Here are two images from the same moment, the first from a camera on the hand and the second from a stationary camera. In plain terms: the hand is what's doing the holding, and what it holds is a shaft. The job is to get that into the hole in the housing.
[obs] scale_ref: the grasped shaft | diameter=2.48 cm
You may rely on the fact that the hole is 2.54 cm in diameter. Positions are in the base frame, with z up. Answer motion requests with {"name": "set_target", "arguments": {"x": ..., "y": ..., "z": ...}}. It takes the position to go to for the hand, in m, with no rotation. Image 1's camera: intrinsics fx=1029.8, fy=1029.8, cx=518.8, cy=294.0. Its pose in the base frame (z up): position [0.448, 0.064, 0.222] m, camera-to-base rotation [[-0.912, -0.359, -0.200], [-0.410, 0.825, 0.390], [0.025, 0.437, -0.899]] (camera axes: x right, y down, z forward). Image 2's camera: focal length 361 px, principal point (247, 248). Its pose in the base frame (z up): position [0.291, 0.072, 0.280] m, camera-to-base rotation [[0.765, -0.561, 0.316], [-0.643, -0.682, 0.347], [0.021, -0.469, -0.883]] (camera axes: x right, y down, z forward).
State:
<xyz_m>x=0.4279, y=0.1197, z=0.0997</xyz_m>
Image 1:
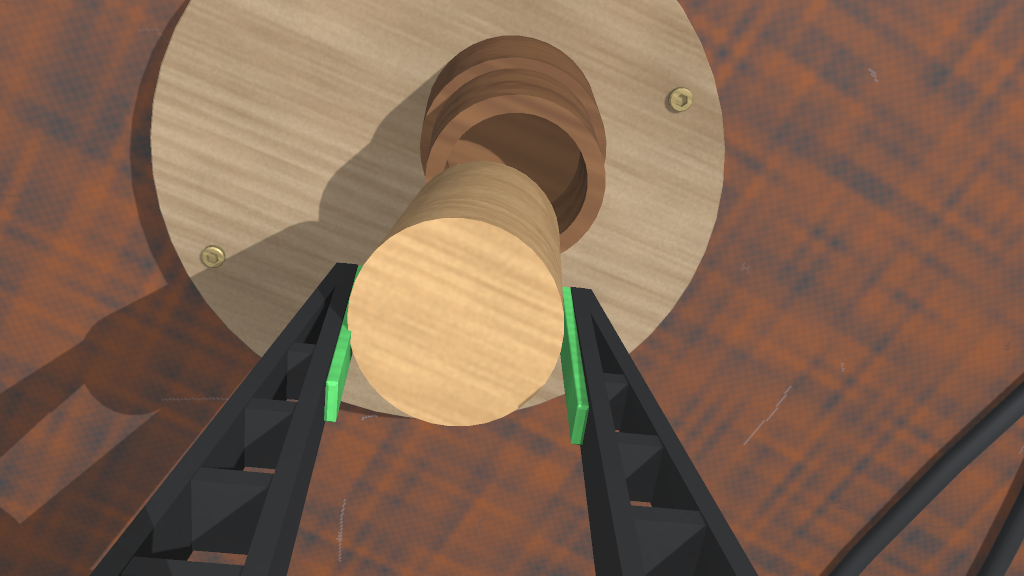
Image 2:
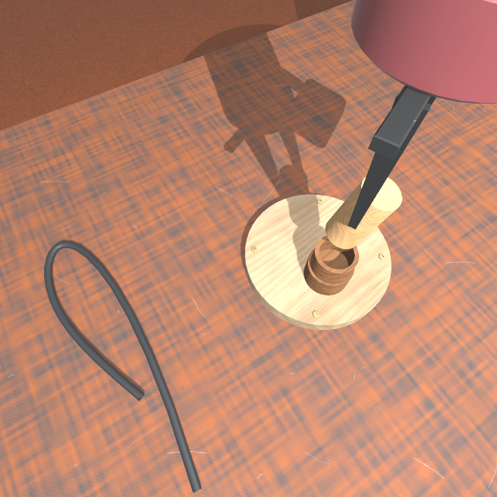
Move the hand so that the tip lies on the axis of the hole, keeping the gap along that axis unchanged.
{"name": "set_target", "arguments": {"x": 0.4237, "y": 0.1149, "z": 0.0997}}
